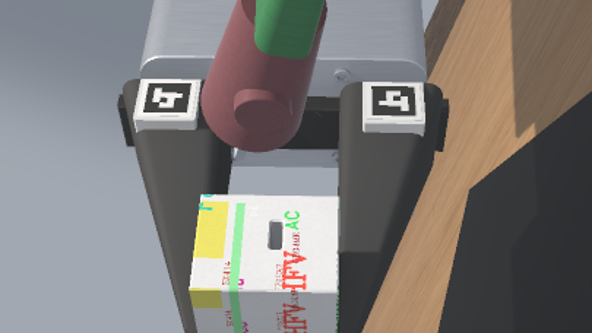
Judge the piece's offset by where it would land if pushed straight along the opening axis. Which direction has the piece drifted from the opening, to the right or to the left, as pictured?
It has drifted to the left.

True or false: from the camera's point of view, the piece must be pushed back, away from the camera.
True

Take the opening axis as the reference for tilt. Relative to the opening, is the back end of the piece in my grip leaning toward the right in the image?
Yes

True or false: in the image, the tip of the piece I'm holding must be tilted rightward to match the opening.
True

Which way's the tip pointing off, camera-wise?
Away from the camera.

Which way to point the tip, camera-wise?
Toward the camera.
